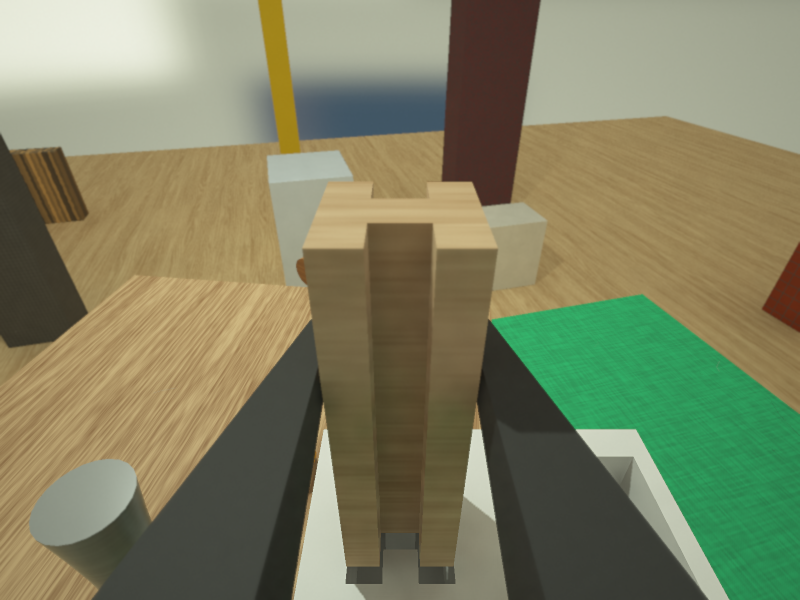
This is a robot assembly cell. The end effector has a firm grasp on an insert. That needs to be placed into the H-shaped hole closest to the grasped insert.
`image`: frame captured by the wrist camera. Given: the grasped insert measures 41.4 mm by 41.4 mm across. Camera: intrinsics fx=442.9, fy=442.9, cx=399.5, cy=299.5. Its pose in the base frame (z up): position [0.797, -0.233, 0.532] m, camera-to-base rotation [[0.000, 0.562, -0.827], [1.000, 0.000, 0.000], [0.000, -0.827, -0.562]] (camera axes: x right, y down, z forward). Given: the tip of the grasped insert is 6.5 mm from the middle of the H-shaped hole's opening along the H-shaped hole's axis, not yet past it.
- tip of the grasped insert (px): x=399, y=514
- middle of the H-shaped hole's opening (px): x=400, y=529
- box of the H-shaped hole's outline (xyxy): [345, 483, 454, 584]
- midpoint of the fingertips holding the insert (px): x=399, y=326
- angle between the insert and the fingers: 90°
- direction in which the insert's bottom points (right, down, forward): [0.00, 0.83, 0.56]
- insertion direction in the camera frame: [0.00, 0.83, 0.56]
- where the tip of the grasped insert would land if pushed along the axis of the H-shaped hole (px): x=399, y=523
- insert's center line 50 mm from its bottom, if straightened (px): x=399, y=437

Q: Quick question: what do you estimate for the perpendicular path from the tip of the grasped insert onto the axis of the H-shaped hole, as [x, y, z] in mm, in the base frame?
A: [2.7, 0.3, 0.0]

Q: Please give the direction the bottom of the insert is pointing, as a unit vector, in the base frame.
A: [0.00, 0.00, -1.00]

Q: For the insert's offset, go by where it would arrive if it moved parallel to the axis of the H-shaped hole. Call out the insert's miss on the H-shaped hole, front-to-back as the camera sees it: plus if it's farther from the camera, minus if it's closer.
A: +2.7 mm

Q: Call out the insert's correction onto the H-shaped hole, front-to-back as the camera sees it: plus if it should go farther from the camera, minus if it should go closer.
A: -2.7 mm

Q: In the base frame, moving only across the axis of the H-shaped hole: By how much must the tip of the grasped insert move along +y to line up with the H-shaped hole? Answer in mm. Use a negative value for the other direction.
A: 0.3
